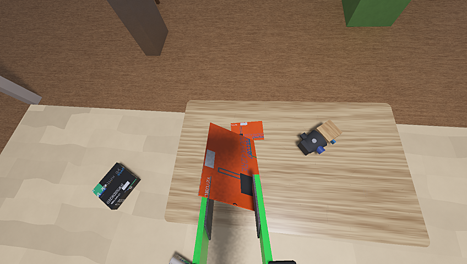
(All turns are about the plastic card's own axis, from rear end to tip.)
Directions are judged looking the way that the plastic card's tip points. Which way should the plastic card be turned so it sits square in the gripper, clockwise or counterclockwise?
counterclockwise

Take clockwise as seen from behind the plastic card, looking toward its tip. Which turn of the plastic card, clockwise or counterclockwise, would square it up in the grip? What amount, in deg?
counterclockwise, 31 deg

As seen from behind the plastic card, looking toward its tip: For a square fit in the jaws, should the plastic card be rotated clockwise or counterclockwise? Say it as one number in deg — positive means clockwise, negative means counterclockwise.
-31
